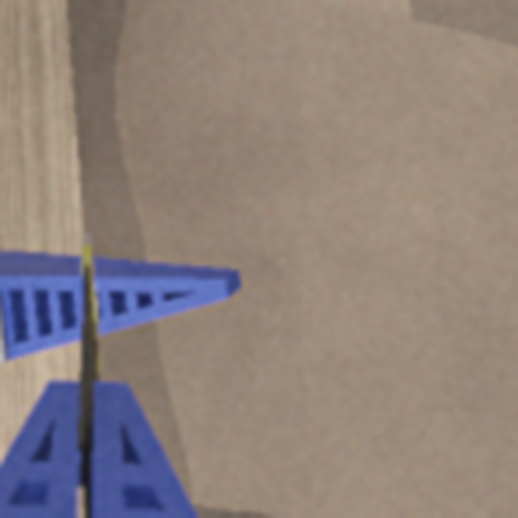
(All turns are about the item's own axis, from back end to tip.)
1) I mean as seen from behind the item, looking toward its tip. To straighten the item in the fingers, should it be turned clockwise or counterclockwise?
clockwise
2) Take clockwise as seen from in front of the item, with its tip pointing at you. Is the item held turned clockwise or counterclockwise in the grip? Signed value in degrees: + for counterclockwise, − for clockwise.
-7
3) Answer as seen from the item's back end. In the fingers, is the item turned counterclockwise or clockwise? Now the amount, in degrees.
counterclockwise, 7°
